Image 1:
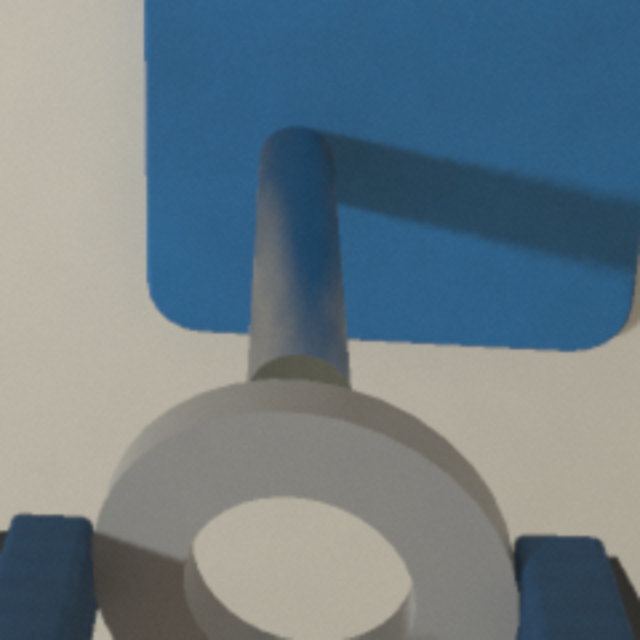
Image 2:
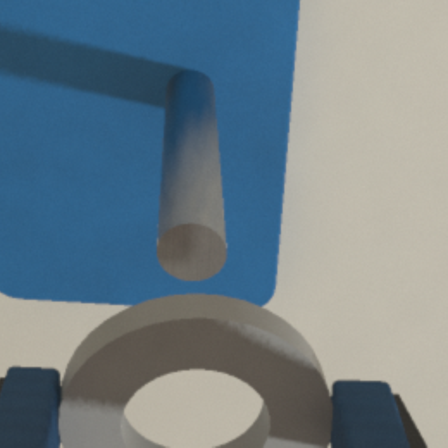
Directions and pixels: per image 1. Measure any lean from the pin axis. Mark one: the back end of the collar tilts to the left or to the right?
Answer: left
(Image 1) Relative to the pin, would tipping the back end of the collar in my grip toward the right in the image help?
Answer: Yes
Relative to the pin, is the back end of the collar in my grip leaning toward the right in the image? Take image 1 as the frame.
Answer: No
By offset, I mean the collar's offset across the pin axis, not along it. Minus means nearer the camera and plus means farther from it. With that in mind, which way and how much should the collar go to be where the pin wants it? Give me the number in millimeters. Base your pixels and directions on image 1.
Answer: +3.6 mm
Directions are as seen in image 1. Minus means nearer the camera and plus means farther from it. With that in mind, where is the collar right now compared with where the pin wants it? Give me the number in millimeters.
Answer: -3.6 mm
